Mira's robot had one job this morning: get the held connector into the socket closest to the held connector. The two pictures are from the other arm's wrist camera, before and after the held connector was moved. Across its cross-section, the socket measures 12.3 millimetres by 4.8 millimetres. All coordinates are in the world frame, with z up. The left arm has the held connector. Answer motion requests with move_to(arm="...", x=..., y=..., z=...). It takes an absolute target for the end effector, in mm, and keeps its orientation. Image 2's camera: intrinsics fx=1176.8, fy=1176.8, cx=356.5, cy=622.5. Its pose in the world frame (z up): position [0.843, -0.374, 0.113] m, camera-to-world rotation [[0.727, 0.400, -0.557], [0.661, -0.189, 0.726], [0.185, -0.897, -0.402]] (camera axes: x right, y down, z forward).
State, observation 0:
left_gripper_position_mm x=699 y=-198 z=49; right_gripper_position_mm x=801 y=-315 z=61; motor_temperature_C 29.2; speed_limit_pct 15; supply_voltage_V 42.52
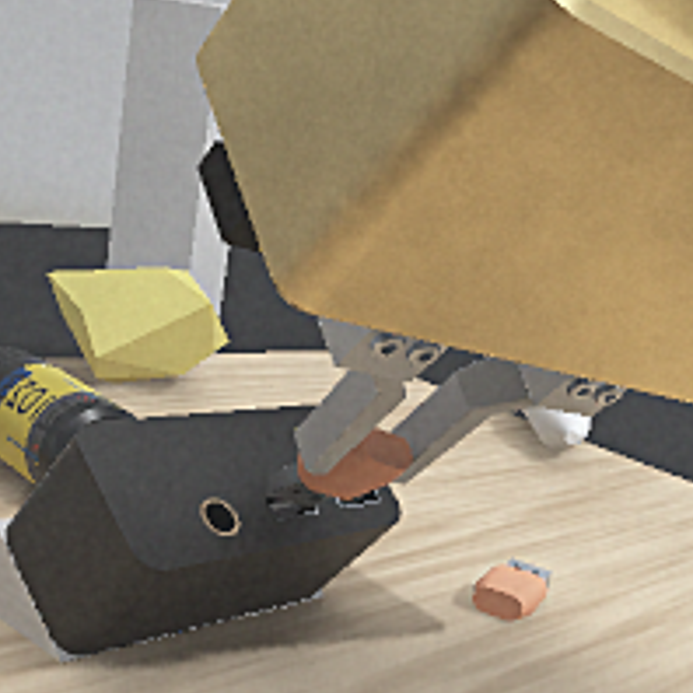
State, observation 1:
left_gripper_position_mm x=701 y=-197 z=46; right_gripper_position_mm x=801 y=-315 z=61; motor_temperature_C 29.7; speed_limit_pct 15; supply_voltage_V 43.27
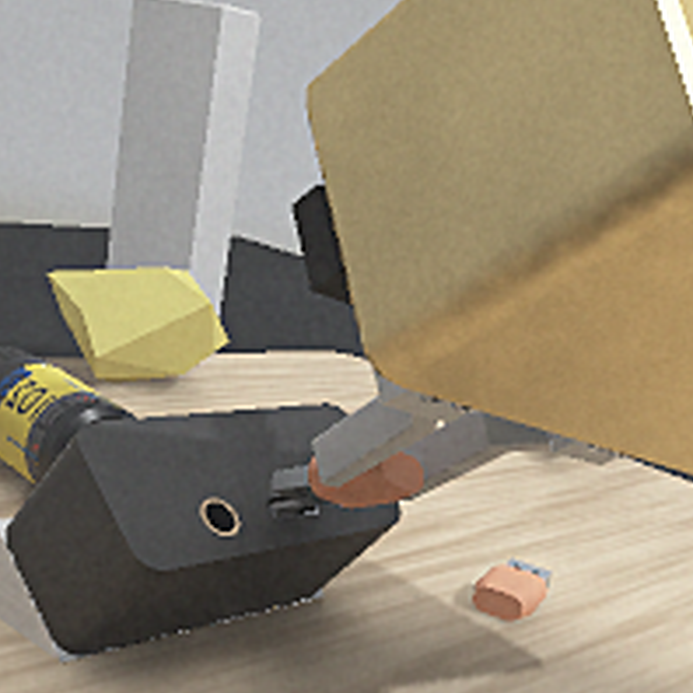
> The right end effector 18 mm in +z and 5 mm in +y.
move_to(arm="right", x=801, y=-310, z=79)
